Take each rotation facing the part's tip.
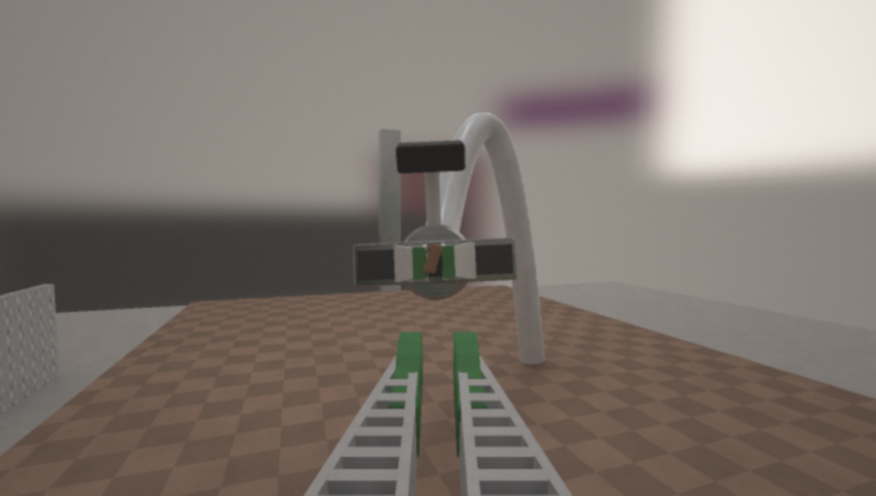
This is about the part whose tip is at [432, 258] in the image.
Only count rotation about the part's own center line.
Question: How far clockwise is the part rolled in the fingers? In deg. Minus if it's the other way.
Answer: 19
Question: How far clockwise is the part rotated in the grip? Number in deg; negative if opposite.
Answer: 19
